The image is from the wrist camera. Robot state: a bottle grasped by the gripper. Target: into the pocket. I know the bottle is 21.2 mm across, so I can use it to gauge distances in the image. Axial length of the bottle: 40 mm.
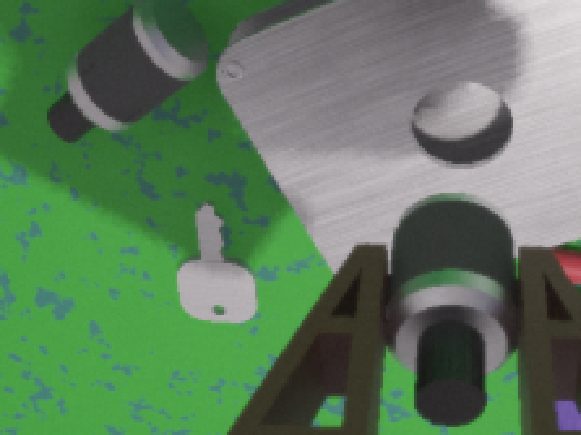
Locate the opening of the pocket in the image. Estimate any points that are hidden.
(461, 127)
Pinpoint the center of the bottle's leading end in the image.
(453, 234)
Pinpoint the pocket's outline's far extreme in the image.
(461, 169)
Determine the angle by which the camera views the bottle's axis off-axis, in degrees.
38 deg
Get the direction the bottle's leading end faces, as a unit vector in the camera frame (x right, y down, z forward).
[-0.03, -0.68, 0.73]
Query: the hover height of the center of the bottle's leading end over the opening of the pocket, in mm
43 mm
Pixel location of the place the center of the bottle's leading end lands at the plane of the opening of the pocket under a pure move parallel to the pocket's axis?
(456, 112)
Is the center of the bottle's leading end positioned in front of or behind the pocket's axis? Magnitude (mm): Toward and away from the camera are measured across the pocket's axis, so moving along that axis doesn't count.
In front, 4 mm
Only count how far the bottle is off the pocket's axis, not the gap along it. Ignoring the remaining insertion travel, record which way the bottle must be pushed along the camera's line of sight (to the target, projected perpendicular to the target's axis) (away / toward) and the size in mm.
Away, 4 mm
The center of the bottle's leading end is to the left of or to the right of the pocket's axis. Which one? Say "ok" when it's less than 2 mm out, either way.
ok
